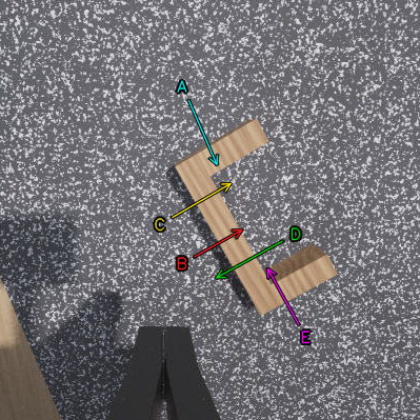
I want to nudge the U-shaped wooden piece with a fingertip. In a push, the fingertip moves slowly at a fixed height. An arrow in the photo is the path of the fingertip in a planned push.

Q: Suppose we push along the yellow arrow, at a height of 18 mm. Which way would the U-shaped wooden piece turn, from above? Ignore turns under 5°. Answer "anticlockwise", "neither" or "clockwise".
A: clockwise
